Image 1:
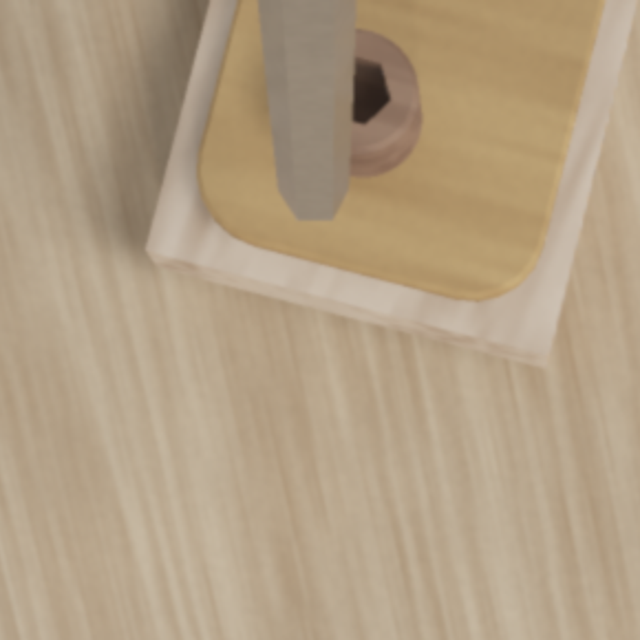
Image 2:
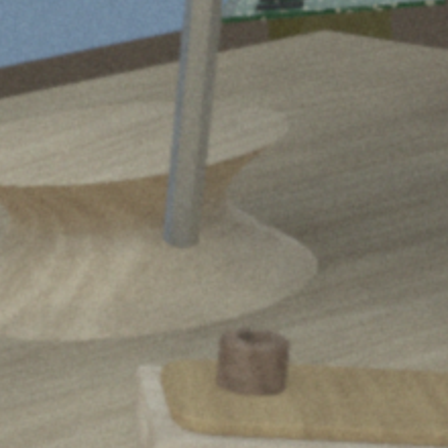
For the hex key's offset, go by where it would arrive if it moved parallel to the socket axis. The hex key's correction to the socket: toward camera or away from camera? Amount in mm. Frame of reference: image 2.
Away from camera, 2.2 mm.
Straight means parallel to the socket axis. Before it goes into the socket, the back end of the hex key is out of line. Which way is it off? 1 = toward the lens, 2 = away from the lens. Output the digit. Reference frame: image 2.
1
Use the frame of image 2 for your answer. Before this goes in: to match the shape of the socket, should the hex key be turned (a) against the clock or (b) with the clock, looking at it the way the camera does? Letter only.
b
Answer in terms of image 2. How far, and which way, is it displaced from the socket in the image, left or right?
10.5 mm left
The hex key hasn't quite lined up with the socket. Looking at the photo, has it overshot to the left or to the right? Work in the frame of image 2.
It has overshot to the left.
